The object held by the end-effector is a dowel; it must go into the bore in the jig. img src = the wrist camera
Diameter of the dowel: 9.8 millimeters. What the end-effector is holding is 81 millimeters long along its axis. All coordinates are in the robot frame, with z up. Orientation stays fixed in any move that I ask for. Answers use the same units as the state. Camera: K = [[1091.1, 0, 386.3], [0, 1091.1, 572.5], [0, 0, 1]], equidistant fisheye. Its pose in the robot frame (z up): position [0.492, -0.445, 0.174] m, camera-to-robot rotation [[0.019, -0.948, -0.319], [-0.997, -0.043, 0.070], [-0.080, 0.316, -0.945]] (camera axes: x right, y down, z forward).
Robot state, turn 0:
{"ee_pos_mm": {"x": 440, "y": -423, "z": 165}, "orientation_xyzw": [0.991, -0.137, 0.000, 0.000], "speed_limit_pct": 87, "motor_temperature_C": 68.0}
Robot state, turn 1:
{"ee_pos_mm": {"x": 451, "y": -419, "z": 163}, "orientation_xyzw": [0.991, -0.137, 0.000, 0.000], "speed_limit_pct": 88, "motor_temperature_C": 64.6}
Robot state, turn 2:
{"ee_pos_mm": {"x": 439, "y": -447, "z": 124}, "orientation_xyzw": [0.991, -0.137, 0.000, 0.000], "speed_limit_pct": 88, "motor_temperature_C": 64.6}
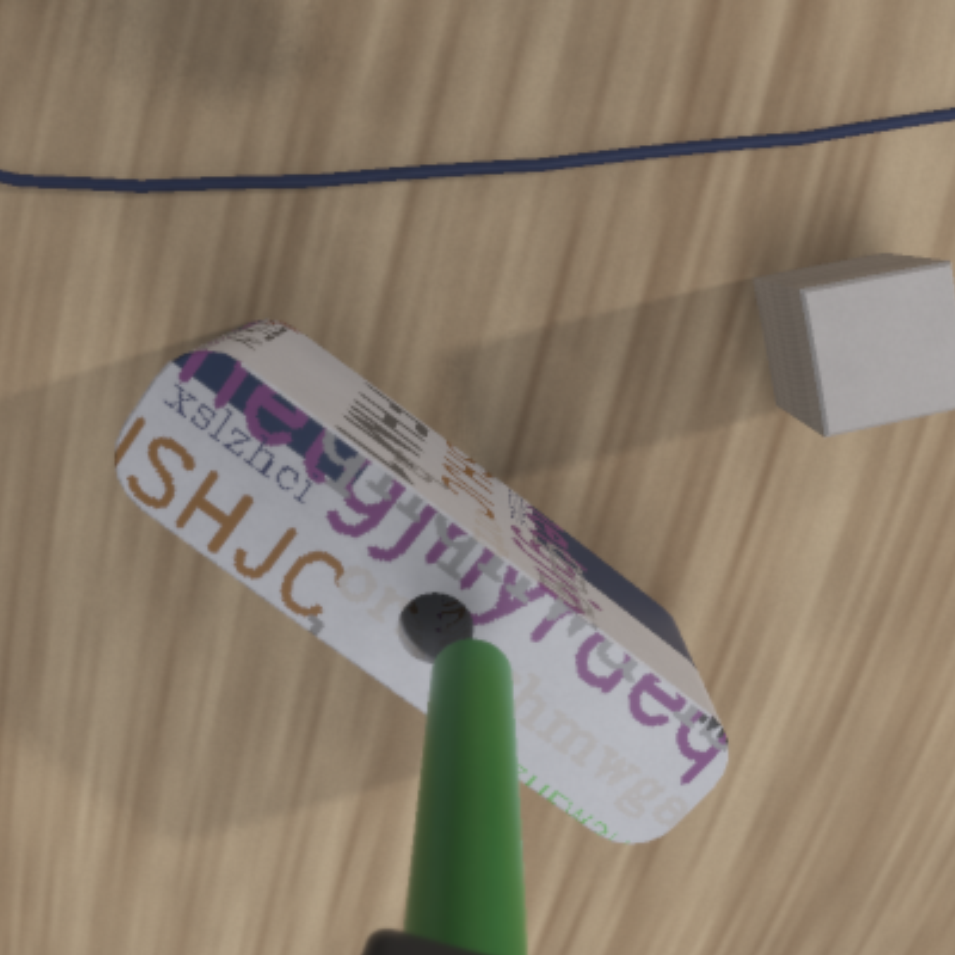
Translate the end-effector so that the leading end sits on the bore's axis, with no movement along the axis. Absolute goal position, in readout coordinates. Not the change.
{"x": 440, "y": -442, "z": 124}

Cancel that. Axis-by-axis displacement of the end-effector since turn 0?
{"x": -1, "y": -24, "z": -41}

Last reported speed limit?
88%
